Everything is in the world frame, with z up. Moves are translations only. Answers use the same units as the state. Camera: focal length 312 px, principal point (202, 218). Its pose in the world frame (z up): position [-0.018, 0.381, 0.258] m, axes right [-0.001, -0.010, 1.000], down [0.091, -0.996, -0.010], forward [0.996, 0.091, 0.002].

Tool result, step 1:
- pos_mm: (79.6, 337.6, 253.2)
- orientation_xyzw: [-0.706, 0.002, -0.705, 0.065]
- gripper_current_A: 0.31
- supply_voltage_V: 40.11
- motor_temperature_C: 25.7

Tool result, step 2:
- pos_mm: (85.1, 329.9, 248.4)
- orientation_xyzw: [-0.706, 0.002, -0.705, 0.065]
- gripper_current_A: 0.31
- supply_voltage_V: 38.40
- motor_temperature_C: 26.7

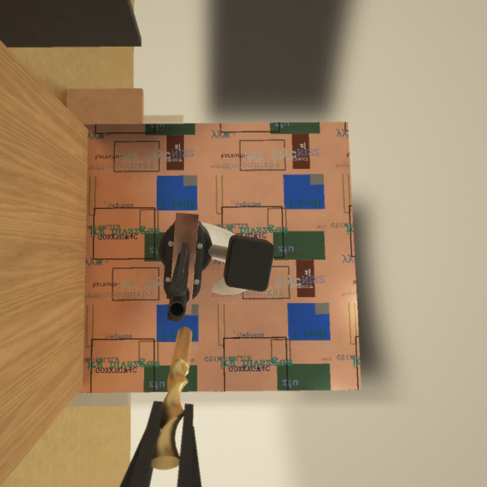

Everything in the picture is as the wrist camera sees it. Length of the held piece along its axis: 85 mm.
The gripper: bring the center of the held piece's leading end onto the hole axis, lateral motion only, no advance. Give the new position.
(84.1, 334.5, 243.1)
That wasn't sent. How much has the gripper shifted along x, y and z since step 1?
(5.5, -7.7, -4.8)
